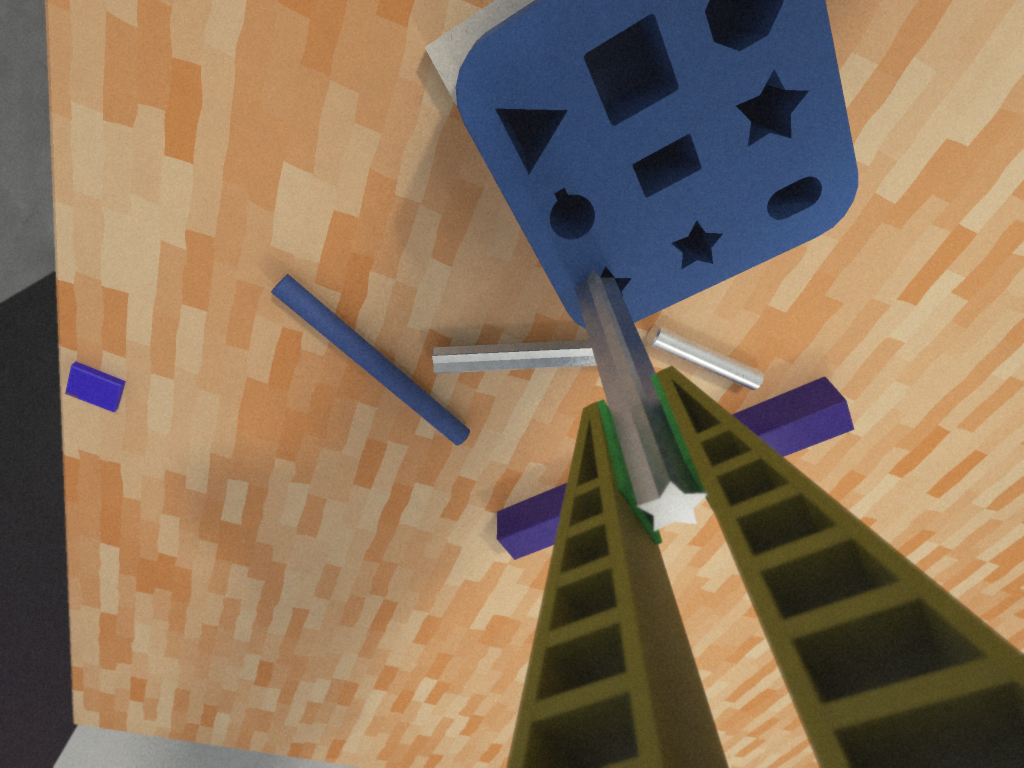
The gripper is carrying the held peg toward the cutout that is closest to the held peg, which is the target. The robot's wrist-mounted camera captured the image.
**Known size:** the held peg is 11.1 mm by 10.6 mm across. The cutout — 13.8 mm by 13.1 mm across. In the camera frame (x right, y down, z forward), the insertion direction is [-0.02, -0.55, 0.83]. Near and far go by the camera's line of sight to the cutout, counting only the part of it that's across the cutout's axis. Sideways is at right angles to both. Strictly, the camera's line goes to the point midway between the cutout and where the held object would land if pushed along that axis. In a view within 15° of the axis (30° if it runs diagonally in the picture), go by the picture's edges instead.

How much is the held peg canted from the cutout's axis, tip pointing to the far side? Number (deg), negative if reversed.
0

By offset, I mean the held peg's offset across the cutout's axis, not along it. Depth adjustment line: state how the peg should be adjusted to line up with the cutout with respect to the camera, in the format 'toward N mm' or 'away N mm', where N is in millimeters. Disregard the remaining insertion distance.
away 2.3 mm

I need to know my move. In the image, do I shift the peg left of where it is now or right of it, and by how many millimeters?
Right of it, 3.1 mm

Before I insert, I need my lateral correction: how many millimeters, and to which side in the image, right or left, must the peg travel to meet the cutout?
3.1 mm, right

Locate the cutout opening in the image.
x=607, y=290

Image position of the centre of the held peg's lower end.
x=595, y=287

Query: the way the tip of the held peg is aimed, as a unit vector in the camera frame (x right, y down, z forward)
[-0.03, -0.56, 0.83]

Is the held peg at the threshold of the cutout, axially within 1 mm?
Yes

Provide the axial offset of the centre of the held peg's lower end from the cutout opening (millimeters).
0.2

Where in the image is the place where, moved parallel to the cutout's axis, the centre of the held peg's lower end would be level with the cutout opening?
x=594, y=287

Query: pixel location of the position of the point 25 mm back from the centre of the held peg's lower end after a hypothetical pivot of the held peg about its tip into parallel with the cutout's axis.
x=609, y=330
